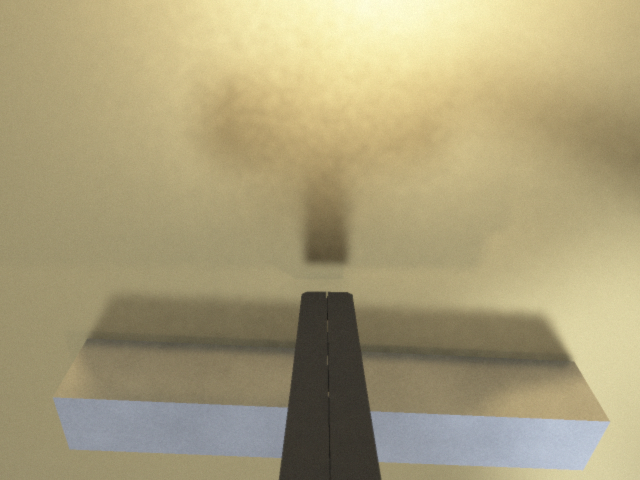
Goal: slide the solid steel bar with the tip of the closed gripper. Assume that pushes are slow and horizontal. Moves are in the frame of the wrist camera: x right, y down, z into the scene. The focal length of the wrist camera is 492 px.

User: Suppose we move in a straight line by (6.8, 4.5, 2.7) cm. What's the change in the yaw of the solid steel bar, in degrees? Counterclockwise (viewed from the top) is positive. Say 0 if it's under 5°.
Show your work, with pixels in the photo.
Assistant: The push goes from (326, 298) to (534, 425).
In the photo, it goes mostly right.
The center of mass is at (332, 403). Projected to the push's height, it's at (332, 398).
The push's line passes above the center of mass.
Pushing right, above the center of mass, turns it clockwise.
Answer: -13

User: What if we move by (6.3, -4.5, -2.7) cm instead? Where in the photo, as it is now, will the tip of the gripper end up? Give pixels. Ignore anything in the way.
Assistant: (616, 105)
